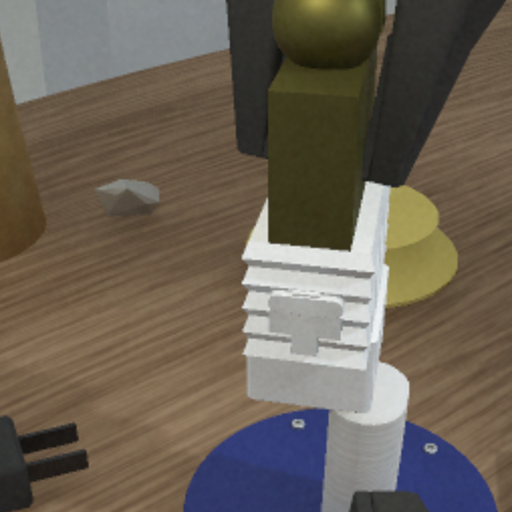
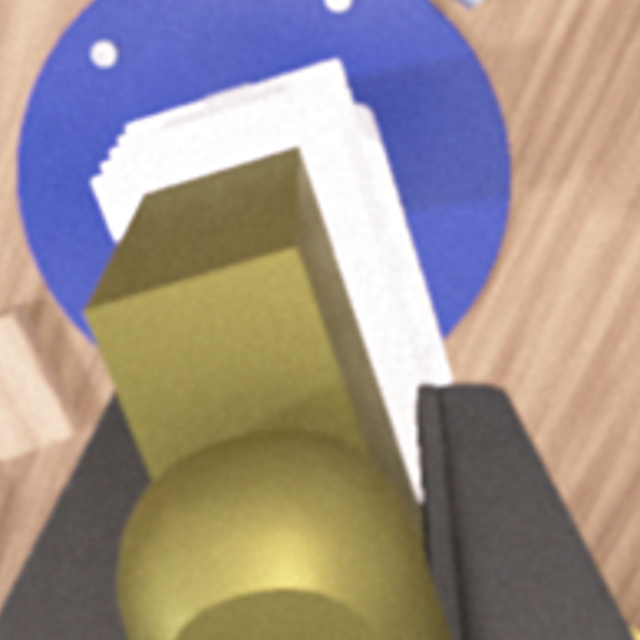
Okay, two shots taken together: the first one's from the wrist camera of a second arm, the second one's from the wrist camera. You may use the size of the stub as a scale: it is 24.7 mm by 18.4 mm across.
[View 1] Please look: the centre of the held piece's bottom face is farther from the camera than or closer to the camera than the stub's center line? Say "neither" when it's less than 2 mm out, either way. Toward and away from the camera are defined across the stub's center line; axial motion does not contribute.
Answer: Farther
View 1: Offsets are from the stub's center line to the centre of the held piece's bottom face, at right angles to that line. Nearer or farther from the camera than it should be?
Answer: farther
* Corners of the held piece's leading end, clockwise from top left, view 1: (273, 317), (383, 330), (369, 415), (245, 399)
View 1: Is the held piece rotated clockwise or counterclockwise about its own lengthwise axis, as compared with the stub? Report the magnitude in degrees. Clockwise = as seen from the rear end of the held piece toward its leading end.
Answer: Counterclockwise, 4°
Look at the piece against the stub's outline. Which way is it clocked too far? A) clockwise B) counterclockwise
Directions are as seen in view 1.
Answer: B
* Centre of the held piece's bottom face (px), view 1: (318, 363)
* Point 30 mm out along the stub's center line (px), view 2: (189, 341)
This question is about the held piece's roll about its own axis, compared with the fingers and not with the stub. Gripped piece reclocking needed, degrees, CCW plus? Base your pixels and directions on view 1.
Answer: -18°
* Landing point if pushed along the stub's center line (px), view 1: (317, 374)
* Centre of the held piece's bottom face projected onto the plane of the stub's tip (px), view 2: (304, 242)
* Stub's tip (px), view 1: (371, 385)
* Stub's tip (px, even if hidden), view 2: (210, 257)
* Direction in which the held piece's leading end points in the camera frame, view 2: [0.00, -0.33, 0.94]
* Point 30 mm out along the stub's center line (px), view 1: (381, 277)
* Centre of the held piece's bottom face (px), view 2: (304, 250)
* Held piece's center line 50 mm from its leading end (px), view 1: (326, 171)
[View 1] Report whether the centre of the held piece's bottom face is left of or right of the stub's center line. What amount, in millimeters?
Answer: Left, 13 mm
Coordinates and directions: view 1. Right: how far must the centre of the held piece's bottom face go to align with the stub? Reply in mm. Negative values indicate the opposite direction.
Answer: 13
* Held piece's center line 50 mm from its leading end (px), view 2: (301, 416)
